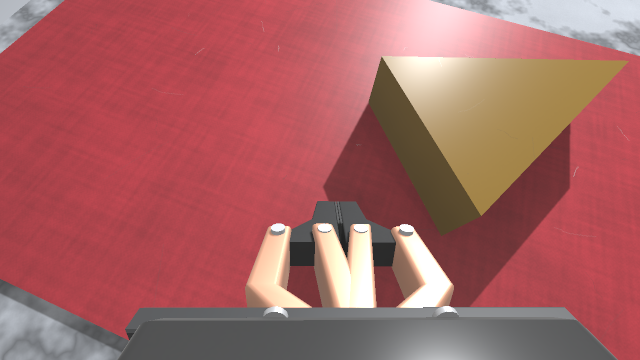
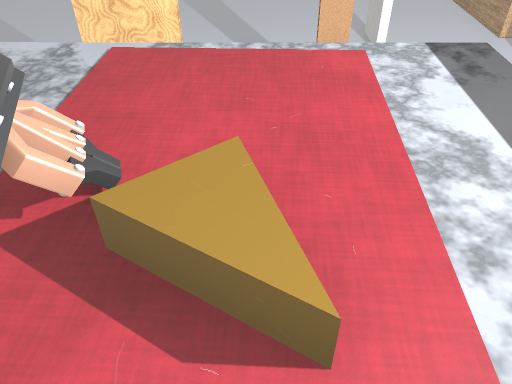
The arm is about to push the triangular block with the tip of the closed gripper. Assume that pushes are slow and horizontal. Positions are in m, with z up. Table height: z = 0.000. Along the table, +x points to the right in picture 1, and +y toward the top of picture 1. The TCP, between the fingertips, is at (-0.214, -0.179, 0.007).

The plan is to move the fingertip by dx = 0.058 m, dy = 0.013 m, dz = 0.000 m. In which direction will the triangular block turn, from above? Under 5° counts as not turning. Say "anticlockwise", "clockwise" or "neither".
anticlockwise

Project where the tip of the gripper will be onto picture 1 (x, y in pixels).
(466, 184)

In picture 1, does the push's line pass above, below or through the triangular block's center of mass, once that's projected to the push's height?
Below it

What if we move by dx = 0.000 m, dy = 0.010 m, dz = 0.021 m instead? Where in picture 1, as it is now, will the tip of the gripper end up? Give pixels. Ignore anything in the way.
(339, 167)

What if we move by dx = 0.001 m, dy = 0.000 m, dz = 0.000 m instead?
(339, 211)

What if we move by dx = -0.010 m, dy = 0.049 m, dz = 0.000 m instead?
(312, 114)

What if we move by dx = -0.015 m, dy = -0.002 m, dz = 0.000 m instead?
(299, 217)
